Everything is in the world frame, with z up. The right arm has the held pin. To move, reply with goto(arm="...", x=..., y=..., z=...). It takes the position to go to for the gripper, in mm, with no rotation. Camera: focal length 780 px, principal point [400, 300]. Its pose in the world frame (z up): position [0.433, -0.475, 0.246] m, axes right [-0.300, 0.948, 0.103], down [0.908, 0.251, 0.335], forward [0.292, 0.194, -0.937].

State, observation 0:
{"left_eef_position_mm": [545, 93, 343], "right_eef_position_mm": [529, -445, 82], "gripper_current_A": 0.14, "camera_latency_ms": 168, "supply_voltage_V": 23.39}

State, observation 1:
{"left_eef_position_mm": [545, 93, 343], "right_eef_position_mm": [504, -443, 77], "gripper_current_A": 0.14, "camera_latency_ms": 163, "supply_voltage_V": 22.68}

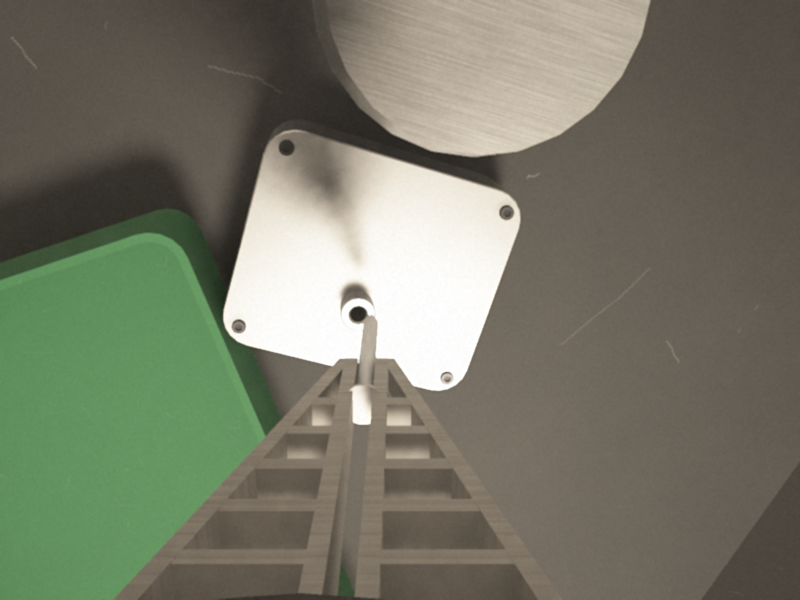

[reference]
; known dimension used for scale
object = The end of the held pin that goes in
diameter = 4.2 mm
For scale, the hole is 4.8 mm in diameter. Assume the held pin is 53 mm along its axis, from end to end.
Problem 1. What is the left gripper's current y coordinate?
93 mm
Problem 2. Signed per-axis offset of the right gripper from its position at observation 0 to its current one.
[-25, 2, -5]
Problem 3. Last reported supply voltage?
22.68 V
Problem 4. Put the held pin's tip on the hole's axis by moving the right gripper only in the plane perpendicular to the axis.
goto(arm="right", x=507, y=-445, z=77)
